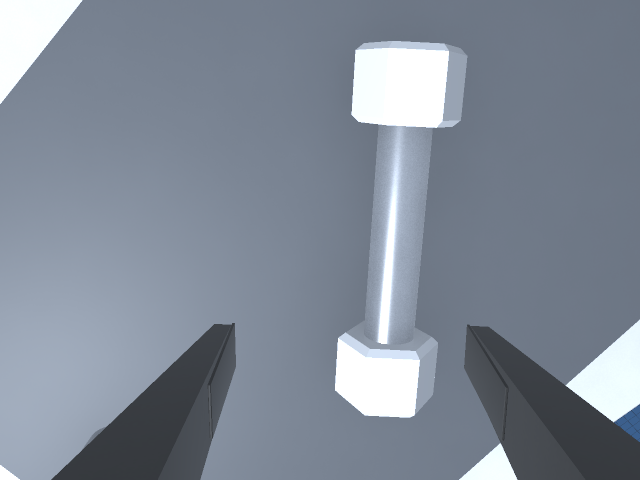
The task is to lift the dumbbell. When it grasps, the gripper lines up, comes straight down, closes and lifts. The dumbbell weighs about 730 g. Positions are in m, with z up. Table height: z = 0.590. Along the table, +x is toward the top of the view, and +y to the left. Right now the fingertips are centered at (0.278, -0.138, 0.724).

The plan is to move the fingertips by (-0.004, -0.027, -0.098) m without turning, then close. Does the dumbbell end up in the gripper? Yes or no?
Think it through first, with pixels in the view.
Open fingertips: (326, 264) and (475, 265)
Their height above the table: 0.036 m
Way in: clear.
Between the pads: nothing. They close 0.003 m short of it.
Answer: No

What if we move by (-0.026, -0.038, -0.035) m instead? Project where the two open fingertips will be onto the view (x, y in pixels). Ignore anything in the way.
(360, 373) and (547, 374)

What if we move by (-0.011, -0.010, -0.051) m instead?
(283, 318) and (460, 320)

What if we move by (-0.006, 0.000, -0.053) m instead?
(256, 302) and (432, 304)

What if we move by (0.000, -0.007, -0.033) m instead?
(271, 306) and (465, 307)
